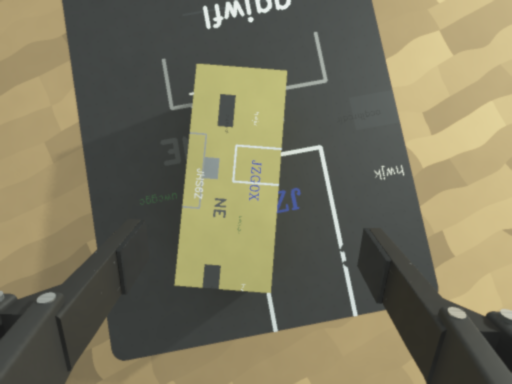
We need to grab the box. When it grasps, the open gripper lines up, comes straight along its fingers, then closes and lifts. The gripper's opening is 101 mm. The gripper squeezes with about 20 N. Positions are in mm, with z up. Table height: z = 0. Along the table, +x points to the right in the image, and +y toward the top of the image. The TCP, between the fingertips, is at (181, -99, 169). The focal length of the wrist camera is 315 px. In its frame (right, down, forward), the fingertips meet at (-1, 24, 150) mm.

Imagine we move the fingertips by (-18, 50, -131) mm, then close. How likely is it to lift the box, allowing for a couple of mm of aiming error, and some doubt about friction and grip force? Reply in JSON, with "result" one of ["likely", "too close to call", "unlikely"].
{"result": "likely"}

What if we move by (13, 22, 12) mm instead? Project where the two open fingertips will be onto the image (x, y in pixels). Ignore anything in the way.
(168, 190) and (396, 198)

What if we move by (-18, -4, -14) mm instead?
(122, 245) and (317, 252)

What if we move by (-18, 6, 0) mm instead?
(110, 226) and (321, 234)

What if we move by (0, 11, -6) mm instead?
(152, 217) and (355, 224)

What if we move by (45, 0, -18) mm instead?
(244, 237) and (433, 244)

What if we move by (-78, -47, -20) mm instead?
(11, 327) and (202, 334)

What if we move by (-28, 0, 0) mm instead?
(89, 239) and (301, 247)

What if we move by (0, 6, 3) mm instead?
(146, 227) and (361, 235)
